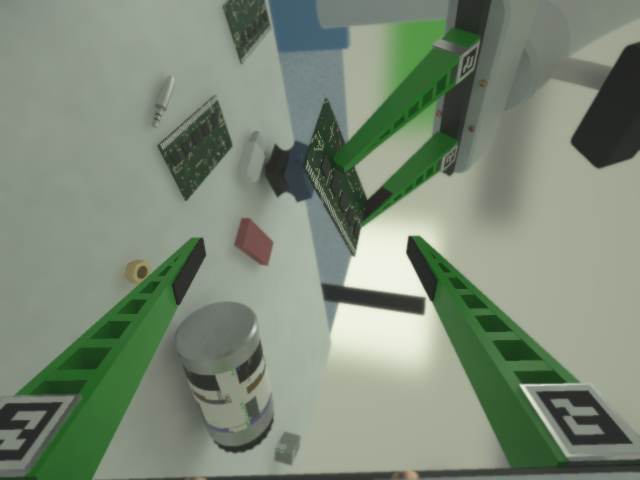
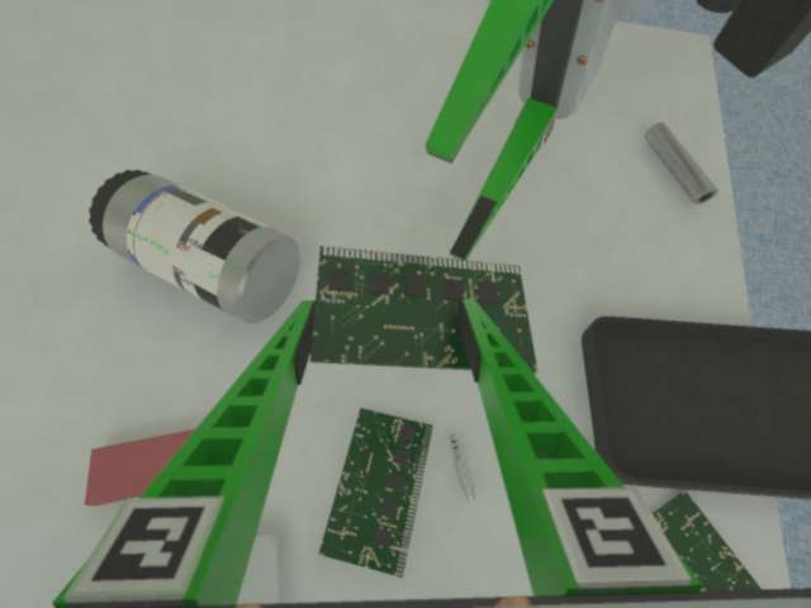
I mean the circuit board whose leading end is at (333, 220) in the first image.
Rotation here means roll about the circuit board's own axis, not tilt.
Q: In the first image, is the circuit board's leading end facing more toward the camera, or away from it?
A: Toward
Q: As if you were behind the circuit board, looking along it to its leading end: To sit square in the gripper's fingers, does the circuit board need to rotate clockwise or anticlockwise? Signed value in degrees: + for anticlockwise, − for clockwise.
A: +10.4
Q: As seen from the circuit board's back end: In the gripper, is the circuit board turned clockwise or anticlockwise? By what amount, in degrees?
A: Clockwise, 10.4°
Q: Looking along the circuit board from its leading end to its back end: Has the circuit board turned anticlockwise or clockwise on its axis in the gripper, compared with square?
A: Anticlockwise
